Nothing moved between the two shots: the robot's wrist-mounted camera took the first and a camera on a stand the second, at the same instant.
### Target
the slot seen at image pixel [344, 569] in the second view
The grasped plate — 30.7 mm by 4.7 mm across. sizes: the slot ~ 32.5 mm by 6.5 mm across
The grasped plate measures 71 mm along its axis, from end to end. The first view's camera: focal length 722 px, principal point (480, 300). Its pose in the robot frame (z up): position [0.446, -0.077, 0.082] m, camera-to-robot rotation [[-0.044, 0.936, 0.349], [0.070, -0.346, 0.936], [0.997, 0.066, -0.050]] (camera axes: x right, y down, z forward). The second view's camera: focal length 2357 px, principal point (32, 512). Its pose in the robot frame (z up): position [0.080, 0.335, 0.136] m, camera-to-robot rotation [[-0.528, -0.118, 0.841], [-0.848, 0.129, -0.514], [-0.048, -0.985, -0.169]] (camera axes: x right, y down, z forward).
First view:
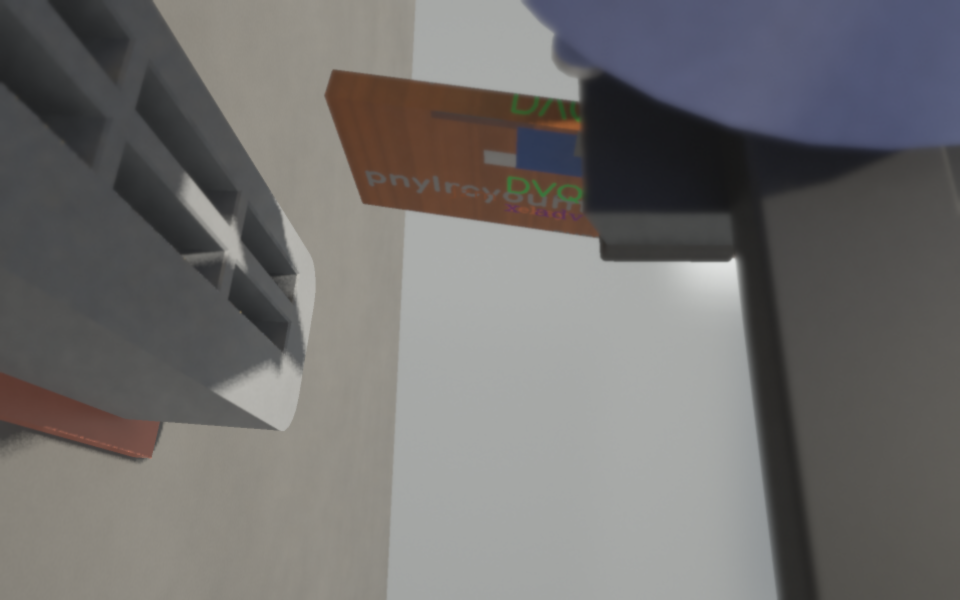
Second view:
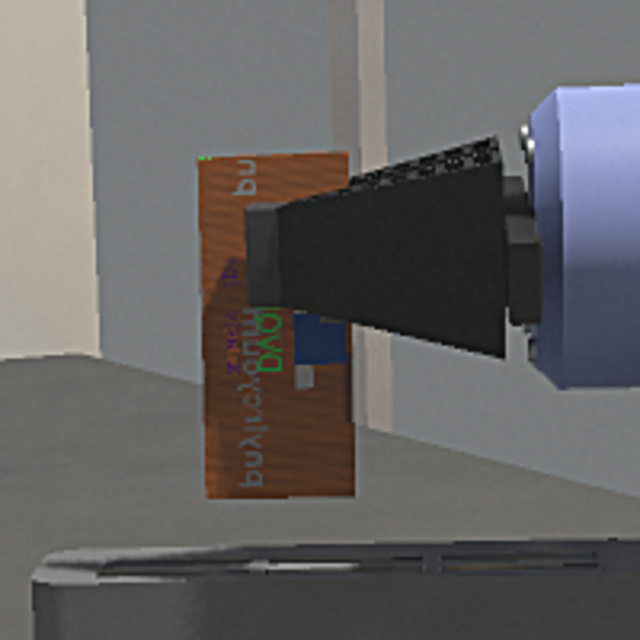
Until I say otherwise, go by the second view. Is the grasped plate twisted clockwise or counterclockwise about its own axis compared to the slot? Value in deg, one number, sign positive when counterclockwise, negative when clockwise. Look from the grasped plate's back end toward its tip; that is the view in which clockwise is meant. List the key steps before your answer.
Across its tip, its midline runs from (207, 499) to (355, 496)
Matched to the slot, that would run from (206, 499) to (355, 496)
So it's rolled about 2° clockwise
Final answer: -2
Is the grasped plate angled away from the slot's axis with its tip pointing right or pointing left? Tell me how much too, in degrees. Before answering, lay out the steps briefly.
Tip at (280, 497)
50 mm back along its center line: (275, 255)
If it were straight, that would be at (273, 256)
The difference has a component of 1.6 px right
At about 4.91 px/mm, that's 1.6 / 4.91 = 0.3 mm
Its back end leans asin(0.3 / 50) = 0° that way
Final answer: 0 degrees
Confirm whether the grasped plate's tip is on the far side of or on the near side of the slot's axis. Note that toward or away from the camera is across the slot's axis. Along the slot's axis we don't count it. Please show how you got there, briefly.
The second view: tip at (280, 497), slot at (344, 569)
The first view: tip at (348, 144), slot at (197, 156)
Let g be the gap along the axis, d the offset away from the second view's camera, and s the offset to the right in the second view
s ≈ -12.8 mm
In the second view it looks 15.1 mm out along the axis: 0.98 g + 0.2 d = 15.1
In the first view it looks -3.3 mm across the axis (down is positive): 0.88 d - 0.47 s = -3.3
Solving: g = 17.6 mm, d = -10.6 mm
Final answer: Near side
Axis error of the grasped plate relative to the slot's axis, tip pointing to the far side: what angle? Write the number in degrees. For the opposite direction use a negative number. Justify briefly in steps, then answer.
If it were straight, the grasped plate would be seen about 80° from end-on
It's seen about 86° from end-on
Its back end leans 86 - 80 = 6° to the far side, so its tip points to the near side
Final answer: -6
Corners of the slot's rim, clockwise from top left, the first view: (150, 62), (240, 191), (232, 227), (137, 108)
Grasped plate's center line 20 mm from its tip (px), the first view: (470, 161)
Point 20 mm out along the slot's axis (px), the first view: (337, 164)
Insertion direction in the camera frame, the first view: [-1.00, -0.07, 0.05]
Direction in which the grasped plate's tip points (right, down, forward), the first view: [-0.98, -0.15, 0.09]
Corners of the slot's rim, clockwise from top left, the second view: (268, 567), (421, 564), (421, 570), (266, 573)
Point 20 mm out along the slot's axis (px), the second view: (341, 476)
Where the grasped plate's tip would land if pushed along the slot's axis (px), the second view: (283, 580)
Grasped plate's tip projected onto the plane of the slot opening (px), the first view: (241, 138)
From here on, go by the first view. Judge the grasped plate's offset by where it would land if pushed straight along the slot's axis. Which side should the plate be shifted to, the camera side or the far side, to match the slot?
The camera side, 16.3 mm.
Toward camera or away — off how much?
16.3 mm away from the camera.
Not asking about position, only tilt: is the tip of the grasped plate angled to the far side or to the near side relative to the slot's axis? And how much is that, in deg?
3 degrees to the far side
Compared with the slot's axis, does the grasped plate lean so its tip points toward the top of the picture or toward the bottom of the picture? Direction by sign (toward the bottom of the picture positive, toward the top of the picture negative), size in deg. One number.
-5
